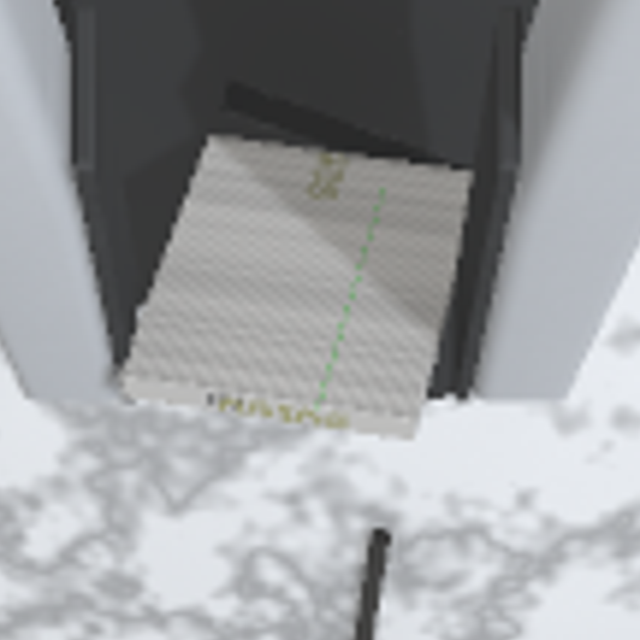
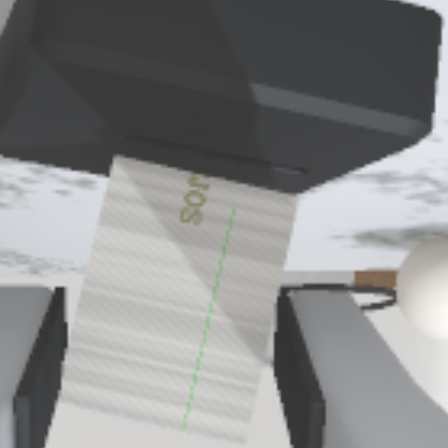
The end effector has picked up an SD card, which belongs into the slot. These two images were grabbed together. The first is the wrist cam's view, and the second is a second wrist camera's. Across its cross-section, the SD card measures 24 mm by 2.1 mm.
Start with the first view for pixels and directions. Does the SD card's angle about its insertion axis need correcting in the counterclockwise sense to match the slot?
No.
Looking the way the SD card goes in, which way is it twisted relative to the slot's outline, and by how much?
Counterclockwise, 17°
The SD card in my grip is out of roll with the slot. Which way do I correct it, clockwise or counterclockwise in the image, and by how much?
Clockwise, by 17°.
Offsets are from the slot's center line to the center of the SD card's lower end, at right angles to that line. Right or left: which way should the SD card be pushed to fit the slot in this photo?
It should be pushed to the right.
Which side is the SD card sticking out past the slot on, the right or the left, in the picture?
left
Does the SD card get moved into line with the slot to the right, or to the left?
right
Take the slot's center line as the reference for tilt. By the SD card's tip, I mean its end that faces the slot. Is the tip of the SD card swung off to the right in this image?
Yes.
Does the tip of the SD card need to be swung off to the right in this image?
No.
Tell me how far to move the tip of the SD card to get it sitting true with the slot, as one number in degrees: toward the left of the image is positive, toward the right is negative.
6°
